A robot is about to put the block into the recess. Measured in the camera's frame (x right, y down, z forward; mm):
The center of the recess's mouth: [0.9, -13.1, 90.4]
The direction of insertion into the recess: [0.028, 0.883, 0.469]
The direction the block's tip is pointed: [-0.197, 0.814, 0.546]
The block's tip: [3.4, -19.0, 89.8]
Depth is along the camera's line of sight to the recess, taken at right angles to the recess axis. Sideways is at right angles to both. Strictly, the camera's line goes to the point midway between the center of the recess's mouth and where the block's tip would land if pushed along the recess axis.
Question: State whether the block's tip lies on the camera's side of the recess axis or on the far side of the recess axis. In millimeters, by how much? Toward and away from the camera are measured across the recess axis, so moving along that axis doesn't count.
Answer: 2.3 mm to the far side
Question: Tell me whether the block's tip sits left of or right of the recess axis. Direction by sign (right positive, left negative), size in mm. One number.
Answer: +2.7
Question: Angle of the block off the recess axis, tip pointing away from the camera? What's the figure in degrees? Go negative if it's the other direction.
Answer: +5.7
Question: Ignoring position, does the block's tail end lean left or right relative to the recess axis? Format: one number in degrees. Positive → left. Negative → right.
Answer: -13.0
